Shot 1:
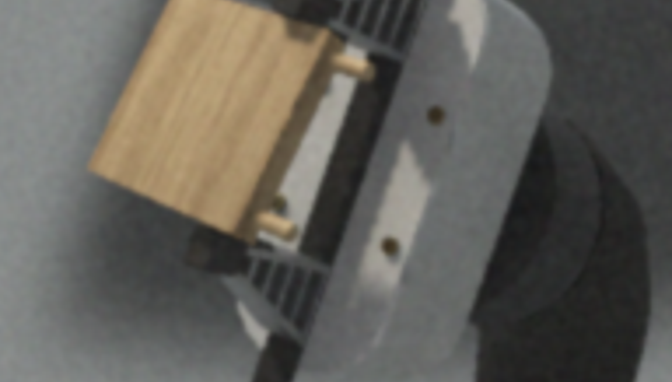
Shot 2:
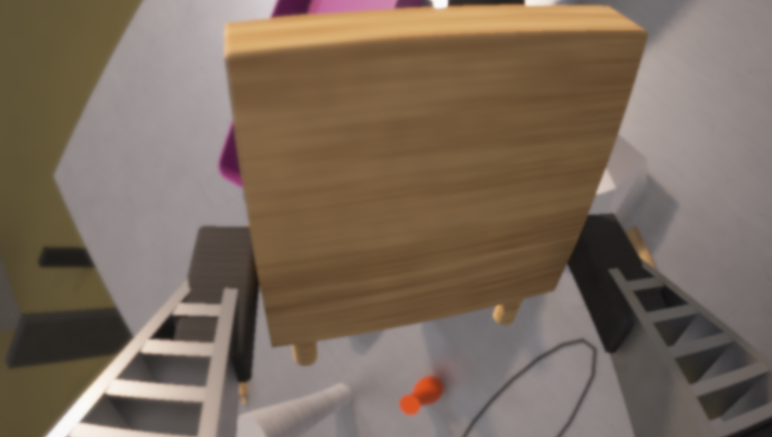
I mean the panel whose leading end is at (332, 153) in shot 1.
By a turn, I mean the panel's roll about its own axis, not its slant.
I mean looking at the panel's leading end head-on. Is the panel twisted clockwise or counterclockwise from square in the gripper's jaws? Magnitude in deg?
Clockwise, 9°

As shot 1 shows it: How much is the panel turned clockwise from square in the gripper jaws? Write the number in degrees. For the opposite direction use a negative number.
9

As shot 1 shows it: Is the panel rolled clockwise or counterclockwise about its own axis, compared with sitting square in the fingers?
Clockwise

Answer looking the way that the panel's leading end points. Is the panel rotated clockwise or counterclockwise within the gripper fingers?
Counterclockwise
